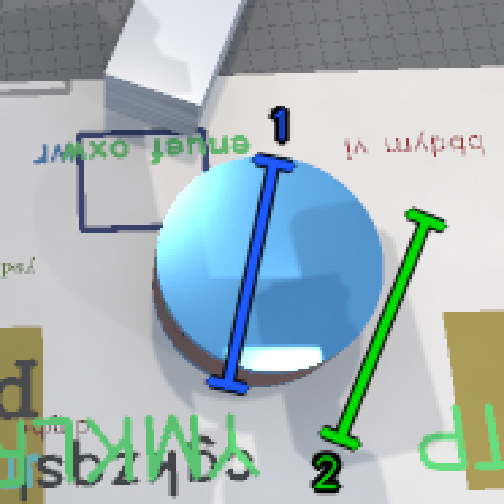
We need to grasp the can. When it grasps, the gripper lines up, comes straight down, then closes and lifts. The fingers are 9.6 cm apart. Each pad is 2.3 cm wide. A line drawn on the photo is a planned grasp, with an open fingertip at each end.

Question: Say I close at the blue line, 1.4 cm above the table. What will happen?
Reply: It's held firmly, and lifts cleanly.
